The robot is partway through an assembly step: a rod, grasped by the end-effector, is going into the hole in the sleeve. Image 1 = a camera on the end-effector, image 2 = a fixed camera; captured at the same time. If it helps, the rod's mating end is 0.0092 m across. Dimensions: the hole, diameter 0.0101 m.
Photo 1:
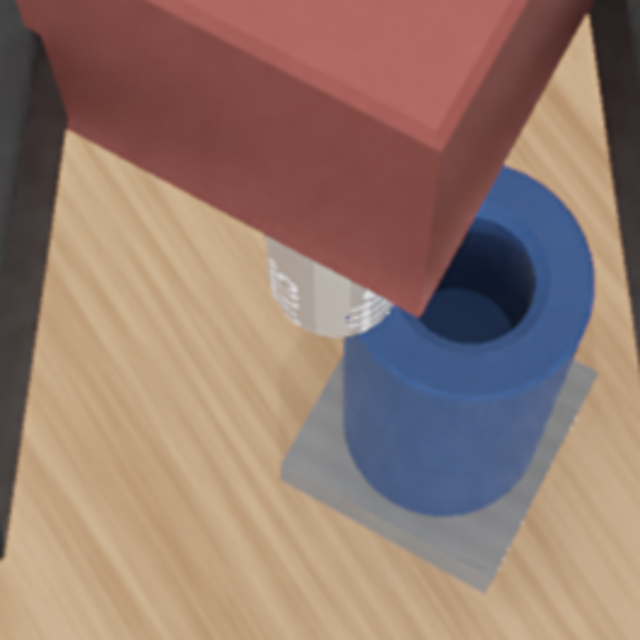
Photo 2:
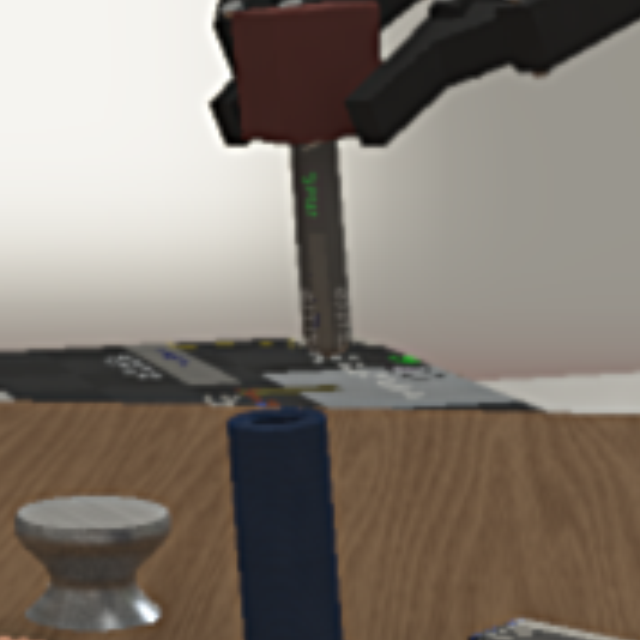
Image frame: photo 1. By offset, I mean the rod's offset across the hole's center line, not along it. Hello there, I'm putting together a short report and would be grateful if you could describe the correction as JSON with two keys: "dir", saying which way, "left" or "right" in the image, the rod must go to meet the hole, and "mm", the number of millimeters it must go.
{"dir": "right", "mm": 9.6}

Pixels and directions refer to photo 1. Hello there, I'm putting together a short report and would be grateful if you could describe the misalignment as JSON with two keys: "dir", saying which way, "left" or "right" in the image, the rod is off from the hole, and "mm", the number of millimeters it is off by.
{"dir": "left", "mm": 9.6}

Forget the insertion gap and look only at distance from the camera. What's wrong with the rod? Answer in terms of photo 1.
Too close to the camera.

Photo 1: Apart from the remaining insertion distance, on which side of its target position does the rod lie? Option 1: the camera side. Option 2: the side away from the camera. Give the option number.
1
